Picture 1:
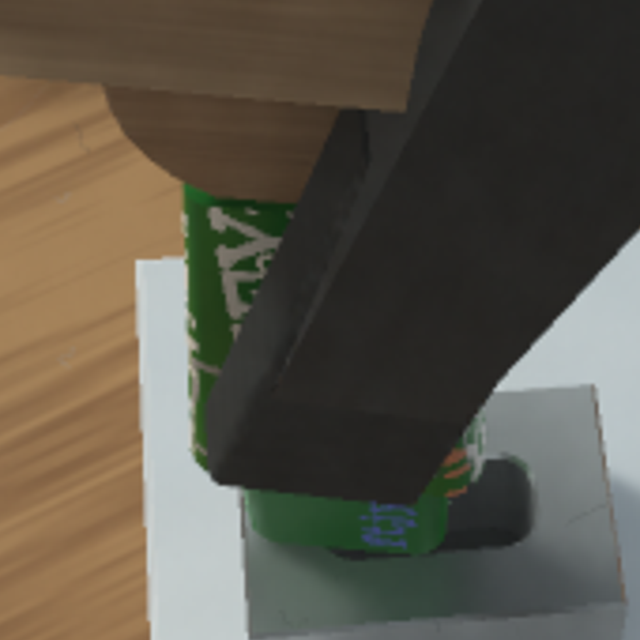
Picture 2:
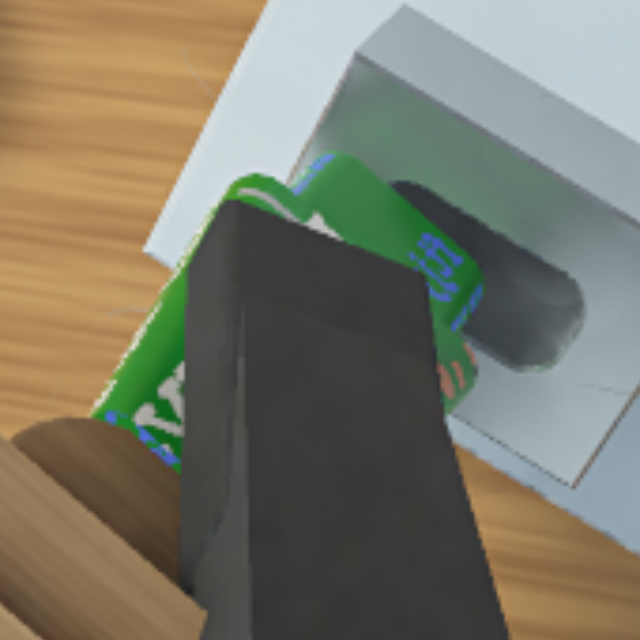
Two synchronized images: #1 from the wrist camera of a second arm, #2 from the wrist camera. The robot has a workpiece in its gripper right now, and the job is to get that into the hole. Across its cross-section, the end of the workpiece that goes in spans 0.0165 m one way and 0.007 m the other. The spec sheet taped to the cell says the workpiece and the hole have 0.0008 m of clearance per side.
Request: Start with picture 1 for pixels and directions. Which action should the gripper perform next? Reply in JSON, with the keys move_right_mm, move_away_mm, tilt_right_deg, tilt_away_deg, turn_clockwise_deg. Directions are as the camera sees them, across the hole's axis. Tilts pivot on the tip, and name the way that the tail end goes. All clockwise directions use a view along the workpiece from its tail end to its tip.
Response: {"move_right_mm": 6.5, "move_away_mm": 0.4, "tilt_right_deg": 0, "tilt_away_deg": 2, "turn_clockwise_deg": -11}
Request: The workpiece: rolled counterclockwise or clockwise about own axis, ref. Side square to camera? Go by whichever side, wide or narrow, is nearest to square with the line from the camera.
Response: Clockwise
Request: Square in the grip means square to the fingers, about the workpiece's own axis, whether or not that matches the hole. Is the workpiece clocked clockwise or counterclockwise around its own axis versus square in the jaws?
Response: Clockwise
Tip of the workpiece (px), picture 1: (350, 513)
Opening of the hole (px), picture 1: (427, 505)
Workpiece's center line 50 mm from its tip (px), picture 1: (293, 120)
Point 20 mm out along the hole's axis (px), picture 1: (421, 373)
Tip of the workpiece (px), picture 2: (390, 238)
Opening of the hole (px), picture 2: (466, 277)
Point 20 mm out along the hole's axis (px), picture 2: (394, 382)
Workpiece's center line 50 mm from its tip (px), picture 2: (141, 546)
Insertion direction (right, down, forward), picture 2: [0.33, -0.42, 0.84]
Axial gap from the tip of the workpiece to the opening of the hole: 0.3 mm
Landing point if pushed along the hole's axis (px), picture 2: (391, 237)
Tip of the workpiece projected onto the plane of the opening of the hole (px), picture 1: (350, 515)
